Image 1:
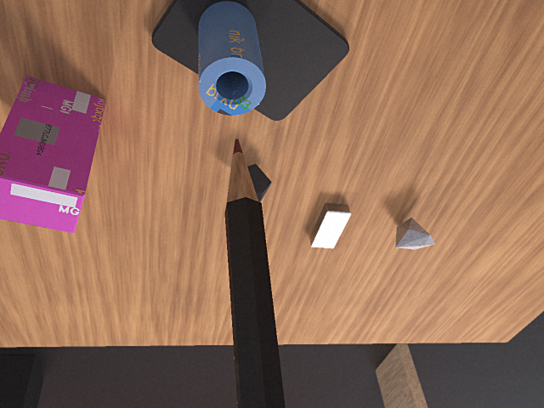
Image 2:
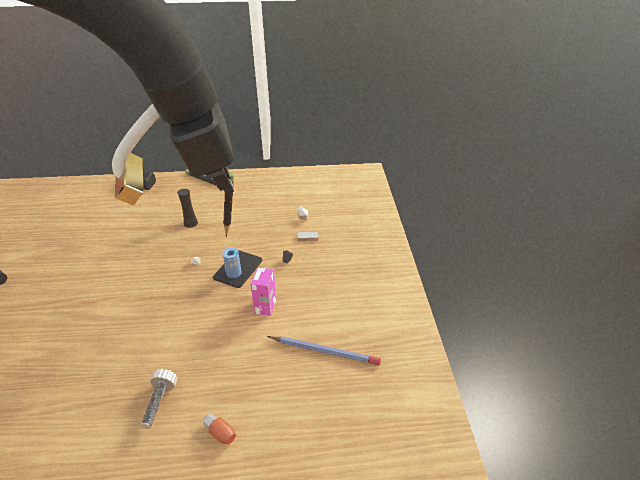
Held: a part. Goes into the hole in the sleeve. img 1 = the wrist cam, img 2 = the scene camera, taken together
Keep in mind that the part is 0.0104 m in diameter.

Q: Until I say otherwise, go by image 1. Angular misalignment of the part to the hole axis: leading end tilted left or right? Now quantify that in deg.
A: 0°

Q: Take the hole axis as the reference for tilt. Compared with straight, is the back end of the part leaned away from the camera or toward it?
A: Away from the camera

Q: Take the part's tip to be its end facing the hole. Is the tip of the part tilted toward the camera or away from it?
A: toward

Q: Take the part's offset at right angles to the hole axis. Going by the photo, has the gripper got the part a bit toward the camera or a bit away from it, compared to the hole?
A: A bit toward the camera, 2 mm.
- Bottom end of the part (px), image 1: (236, 139)
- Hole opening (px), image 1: (232, 87)
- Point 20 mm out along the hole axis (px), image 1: (235, 125)
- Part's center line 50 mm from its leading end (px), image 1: (251, 305)
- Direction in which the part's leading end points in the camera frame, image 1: [-0.11, -0.84, 0.53]
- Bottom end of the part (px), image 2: (226, 237)
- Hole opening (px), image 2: (230, 252)
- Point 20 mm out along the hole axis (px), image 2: (228, 242)
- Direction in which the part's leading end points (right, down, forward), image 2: [-0.17, 0.78, 0.60]
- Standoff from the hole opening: 29 mm
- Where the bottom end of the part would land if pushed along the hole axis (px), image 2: (229, 252)
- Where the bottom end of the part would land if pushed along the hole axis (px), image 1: (231, 83)
